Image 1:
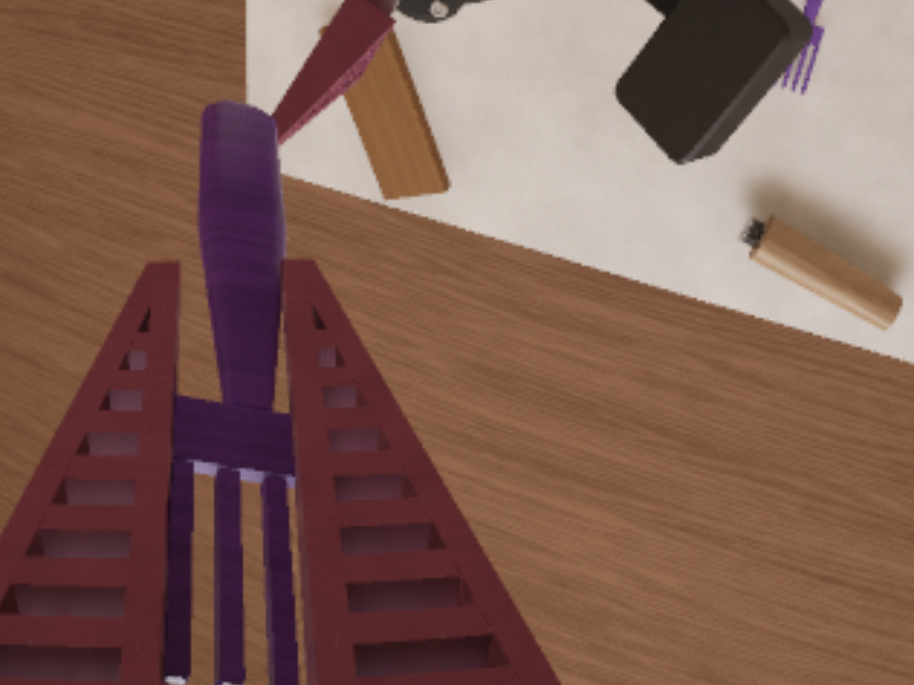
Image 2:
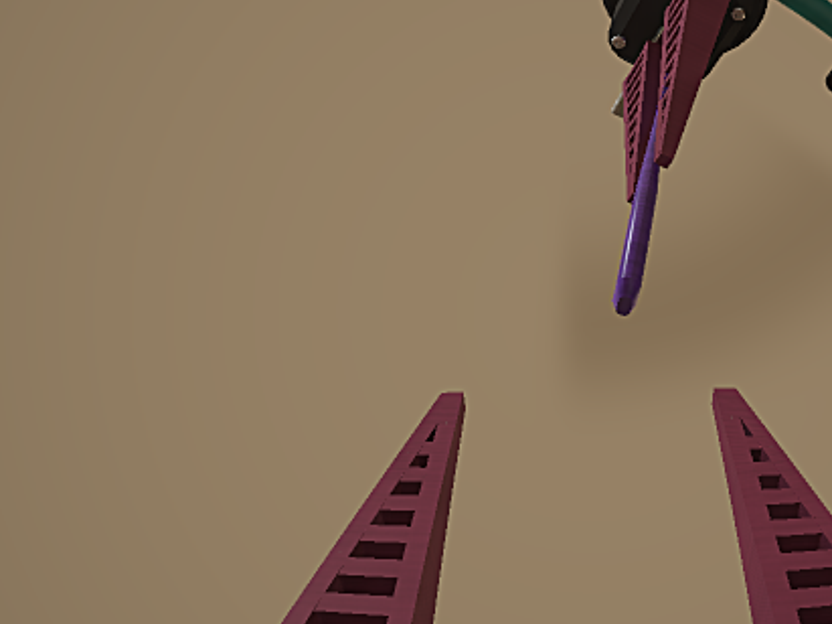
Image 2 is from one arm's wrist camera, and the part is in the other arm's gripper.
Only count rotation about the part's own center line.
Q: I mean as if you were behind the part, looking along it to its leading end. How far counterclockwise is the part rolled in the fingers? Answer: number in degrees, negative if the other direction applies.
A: -15
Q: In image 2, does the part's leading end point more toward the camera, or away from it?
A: toward
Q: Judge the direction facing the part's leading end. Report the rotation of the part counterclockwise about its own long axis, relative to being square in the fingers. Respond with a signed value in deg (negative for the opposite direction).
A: +15
